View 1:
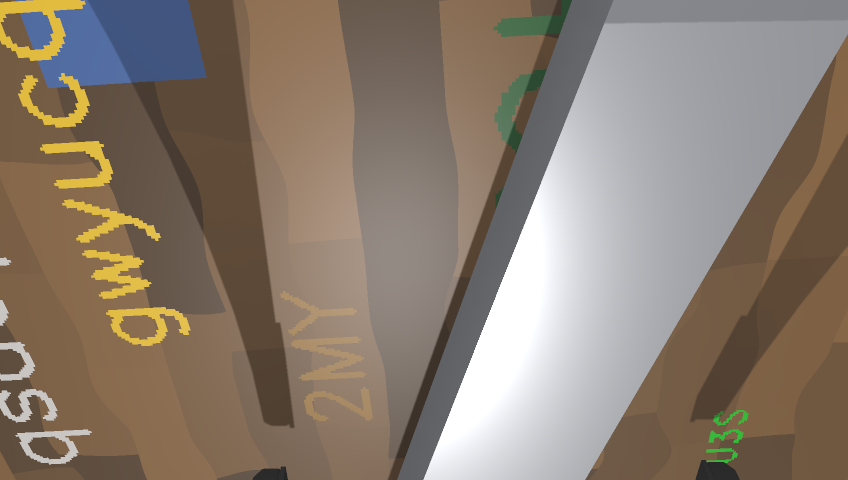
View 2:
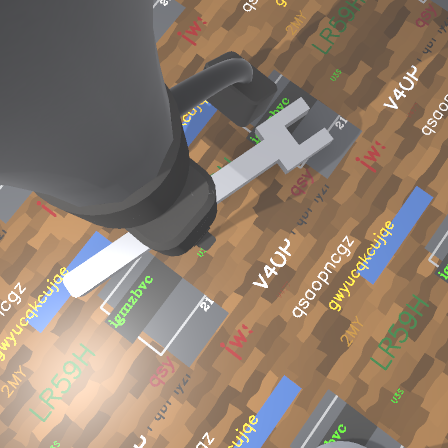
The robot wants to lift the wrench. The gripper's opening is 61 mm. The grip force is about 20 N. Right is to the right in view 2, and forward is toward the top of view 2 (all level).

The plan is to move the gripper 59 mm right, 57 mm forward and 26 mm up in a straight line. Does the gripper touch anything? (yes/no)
no
